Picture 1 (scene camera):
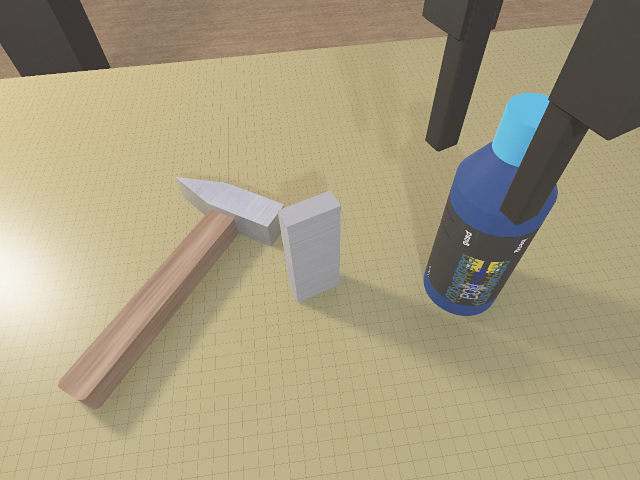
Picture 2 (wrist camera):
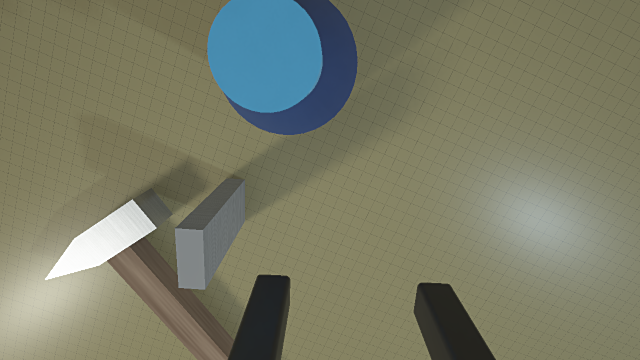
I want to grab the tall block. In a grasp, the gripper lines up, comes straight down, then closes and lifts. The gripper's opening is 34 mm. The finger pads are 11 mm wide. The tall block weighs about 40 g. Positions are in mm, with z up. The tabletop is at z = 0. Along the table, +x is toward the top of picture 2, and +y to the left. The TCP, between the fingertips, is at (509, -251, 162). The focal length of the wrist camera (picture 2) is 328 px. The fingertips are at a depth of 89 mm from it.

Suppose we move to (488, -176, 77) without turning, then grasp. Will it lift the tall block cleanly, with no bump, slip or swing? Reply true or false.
true

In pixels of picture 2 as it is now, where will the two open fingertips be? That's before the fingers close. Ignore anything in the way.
(170, 226) and (232, 229)

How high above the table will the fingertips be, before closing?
77 mm

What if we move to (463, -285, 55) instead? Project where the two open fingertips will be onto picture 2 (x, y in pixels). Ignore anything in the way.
(364, 249) and (418, 252)

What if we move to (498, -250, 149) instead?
(292, 295) and (398, 301)

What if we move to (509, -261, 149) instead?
(326, 265) and (435, 270)
